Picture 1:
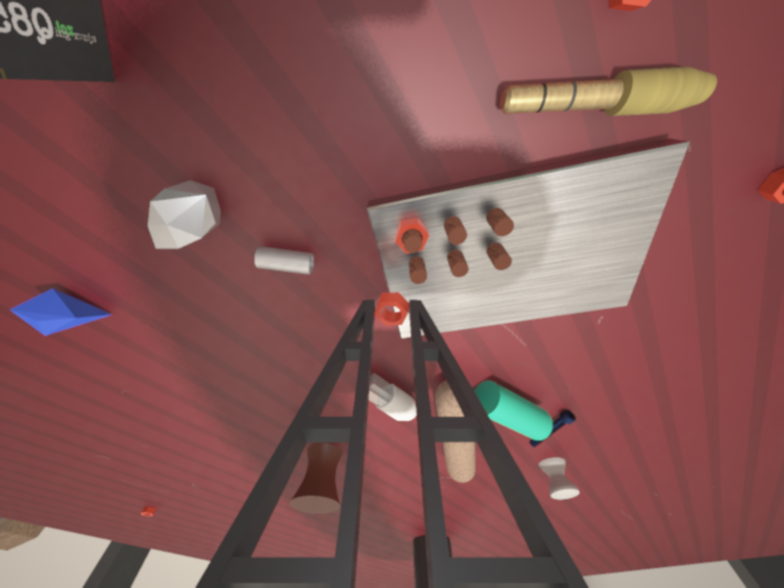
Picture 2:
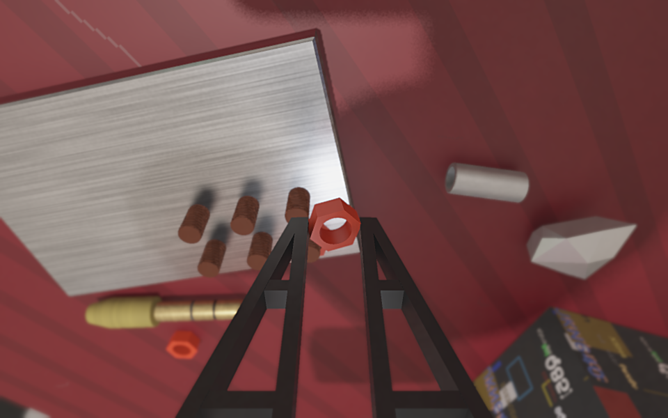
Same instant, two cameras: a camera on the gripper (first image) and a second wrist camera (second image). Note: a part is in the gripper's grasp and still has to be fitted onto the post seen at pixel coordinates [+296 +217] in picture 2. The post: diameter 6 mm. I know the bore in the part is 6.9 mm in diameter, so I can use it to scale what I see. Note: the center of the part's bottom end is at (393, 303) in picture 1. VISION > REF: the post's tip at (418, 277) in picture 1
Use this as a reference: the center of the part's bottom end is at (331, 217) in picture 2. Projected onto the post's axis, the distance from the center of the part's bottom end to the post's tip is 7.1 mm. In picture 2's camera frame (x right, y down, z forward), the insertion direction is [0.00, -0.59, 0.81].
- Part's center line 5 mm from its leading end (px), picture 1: (390, 313)
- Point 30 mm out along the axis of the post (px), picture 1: (428, 343)
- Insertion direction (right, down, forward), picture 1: [0.00, -0.59, 0.81]
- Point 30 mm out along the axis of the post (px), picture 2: (284, 319)
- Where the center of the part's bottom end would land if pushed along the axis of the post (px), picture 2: (331, 198)
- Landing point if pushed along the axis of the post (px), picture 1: (393, 291)
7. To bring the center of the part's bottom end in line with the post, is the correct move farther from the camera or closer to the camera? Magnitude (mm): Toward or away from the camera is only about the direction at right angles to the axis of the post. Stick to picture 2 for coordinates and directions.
6.3 mm farther
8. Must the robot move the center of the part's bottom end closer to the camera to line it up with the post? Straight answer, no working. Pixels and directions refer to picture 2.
No
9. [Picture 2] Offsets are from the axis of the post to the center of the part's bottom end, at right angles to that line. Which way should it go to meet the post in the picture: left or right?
Left
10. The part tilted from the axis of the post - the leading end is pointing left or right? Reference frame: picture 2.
Left
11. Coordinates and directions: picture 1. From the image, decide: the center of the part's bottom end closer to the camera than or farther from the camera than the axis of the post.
Farther
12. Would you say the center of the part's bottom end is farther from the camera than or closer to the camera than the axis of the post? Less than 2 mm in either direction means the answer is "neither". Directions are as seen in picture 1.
Farther
